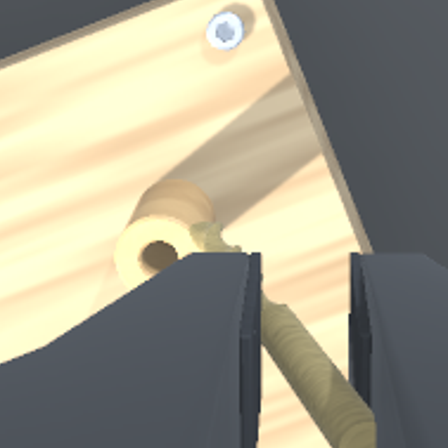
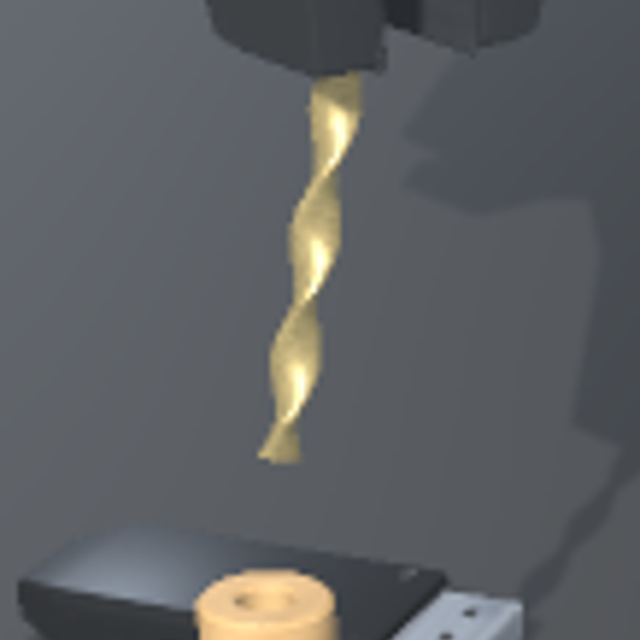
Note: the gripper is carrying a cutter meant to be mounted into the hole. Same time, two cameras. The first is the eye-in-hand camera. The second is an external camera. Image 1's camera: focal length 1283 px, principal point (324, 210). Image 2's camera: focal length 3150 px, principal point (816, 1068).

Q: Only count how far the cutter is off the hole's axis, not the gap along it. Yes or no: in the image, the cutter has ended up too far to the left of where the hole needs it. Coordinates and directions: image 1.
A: No

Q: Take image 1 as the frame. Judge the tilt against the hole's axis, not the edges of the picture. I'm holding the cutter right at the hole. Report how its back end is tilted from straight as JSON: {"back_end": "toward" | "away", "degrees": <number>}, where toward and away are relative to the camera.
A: {"back_end": "toward", "degrees": 5}

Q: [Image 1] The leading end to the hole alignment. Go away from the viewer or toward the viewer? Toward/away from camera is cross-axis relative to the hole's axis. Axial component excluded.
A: Away

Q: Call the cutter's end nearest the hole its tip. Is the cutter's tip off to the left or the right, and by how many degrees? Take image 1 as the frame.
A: The left, 14°

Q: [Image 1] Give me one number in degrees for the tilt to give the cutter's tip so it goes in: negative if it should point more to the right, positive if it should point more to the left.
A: -14°

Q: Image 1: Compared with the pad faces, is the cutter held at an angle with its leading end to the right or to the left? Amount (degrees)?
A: 15° left

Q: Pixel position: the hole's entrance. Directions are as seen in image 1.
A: (159, 259)

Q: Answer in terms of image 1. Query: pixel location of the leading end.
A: (205, 229)

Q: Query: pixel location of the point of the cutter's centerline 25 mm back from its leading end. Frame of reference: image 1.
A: (258, 302)

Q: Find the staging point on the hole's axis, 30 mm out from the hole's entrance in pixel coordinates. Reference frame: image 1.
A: (122, 357)

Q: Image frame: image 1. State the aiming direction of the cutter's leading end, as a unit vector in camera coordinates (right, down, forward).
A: [-0.27, -0.24, 0.93]

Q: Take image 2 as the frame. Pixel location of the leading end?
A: (280, 457)

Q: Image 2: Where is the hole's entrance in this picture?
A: (265, 597)

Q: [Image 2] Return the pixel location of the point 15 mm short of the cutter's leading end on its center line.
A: (311, 257)

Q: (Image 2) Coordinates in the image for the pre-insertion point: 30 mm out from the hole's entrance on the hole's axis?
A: (239, 194)

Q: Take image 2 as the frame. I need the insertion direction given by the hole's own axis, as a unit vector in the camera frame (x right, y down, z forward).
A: [-0.03, 0.84, 0.54]

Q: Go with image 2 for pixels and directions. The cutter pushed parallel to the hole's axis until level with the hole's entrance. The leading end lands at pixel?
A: (285, 553)

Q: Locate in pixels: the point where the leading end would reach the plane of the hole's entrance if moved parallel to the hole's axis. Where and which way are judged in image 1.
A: (210, 210)

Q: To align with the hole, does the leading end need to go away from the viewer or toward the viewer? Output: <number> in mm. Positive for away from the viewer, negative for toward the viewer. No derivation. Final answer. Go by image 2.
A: -8.0

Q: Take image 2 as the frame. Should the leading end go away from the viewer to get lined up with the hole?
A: No

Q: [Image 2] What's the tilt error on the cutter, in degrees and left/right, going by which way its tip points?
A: 12° left
